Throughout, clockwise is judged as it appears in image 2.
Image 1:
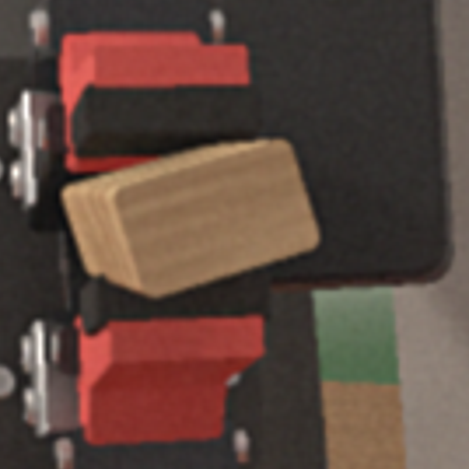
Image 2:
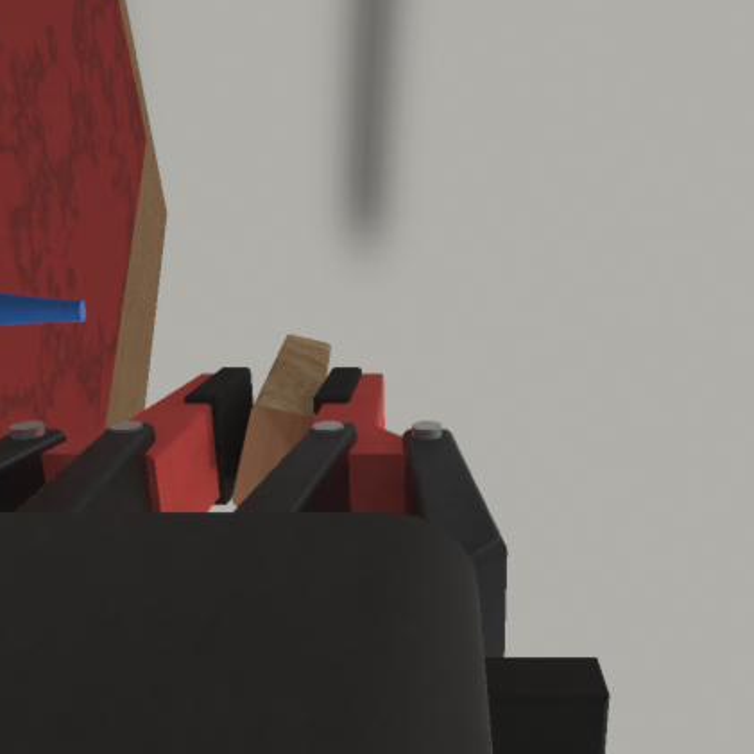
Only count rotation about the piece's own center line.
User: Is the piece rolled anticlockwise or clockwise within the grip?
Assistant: Clockwise
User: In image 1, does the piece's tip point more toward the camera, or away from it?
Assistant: Toward
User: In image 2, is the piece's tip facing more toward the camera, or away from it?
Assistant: Away
